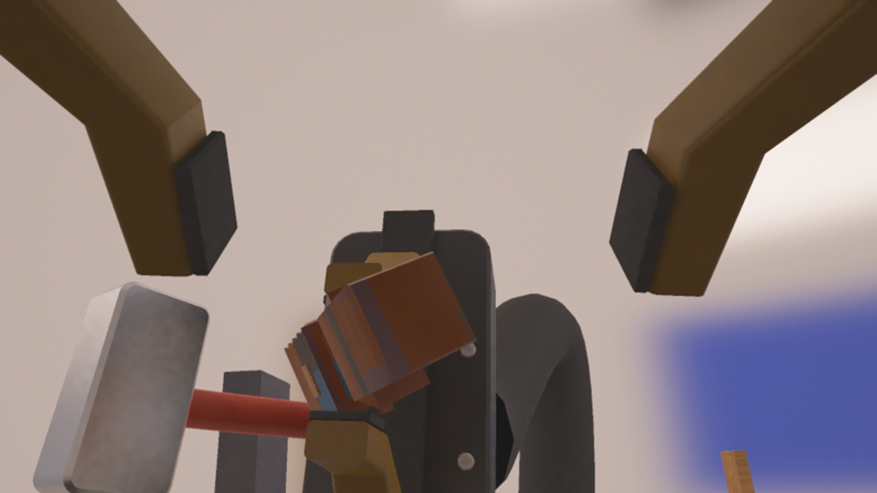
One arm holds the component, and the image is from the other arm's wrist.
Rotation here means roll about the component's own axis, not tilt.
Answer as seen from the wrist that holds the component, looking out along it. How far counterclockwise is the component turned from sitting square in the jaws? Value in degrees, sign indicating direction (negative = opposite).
-31
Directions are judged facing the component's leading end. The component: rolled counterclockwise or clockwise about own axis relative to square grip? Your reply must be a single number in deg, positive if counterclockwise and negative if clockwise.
31
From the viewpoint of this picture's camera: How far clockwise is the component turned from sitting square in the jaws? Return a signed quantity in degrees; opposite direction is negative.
-31
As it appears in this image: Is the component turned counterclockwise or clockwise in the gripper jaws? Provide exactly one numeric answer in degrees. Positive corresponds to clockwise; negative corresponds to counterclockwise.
-31
